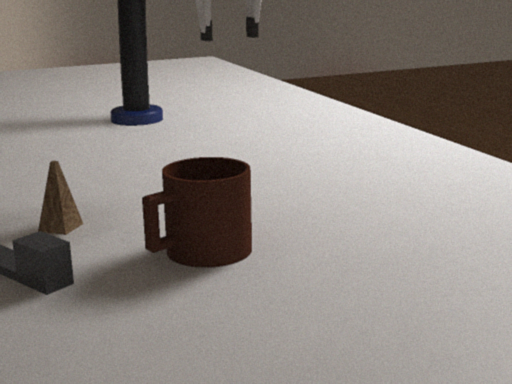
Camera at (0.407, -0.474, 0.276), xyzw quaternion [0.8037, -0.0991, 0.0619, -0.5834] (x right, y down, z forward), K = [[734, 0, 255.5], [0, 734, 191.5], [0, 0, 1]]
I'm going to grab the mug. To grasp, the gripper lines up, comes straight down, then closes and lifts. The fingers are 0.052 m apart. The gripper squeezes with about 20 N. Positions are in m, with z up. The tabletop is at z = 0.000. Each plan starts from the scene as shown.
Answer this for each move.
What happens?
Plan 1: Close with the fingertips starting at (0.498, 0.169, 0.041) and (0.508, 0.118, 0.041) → It's held firmly, and lifts cleanly.
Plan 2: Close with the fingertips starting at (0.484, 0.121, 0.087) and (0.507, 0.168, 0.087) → The fingers miss it, and close on air.
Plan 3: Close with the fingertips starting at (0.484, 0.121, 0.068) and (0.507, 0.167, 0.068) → It's held firmly, and lifts cleanly.
